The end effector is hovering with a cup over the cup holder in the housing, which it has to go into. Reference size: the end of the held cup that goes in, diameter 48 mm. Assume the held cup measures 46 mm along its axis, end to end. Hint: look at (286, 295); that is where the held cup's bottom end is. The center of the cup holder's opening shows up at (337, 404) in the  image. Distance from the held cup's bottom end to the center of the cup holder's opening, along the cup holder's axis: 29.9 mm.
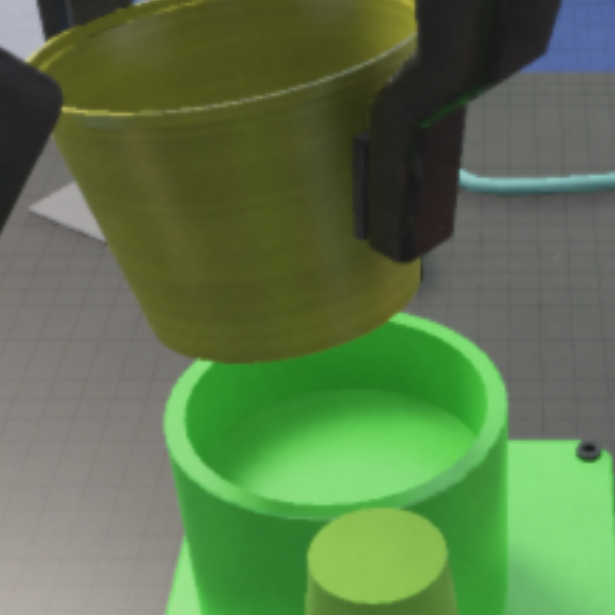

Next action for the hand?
Swing the cup's top 6° right and 8° toward the camera, pivoting on its lower end. Shift the cup 7.1 mm right and 6.1 mm away from the camera. Then slide it straight in.
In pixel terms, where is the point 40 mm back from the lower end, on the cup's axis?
(235, 74)
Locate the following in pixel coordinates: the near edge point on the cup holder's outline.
(349, 503)
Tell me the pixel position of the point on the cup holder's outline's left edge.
(184, 419)
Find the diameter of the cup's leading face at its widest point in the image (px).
272 px
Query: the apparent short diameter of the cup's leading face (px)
117 px
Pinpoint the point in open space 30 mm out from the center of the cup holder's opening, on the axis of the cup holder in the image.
(324, 272)
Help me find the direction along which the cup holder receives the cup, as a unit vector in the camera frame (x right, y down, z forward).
[0.00, 0.74, 0.67]
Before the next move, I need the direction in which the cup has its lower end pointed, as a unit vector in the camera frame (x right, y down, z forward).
[0.12, 0.81, 0.57]
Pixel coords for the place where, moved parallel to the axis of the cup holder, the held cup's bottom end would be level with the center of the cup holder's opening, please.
(301, 427)
